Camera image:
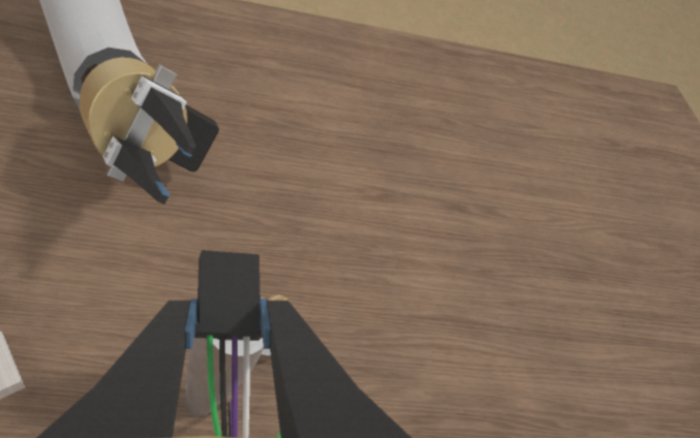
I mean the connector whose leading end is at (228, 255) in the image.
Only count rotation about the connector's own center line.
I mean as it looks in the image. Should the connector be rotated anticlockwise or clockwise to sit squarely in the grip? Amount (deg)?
Anticlockwise, 11°
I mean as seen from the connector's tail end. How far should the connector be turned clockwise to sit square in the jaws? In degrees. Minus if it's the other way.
-11
